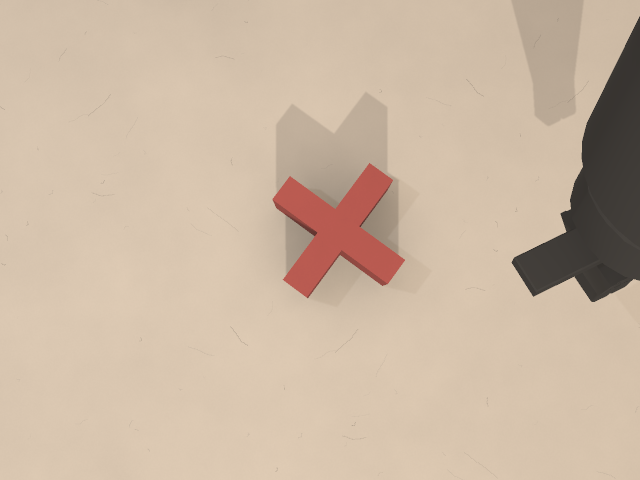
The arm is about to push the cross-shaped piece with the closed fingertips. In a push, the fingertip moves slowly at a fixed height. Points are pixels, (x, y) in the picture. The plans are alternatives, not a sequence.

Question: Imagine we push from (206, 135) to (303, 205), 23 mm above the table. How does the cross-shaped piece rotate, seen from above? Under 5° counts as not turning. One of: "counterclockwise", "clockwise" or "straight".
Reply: straight

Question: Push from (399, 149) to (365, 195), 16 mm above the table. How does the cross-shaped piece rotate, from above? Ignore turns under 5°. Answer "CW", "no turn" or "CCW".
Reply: no turn
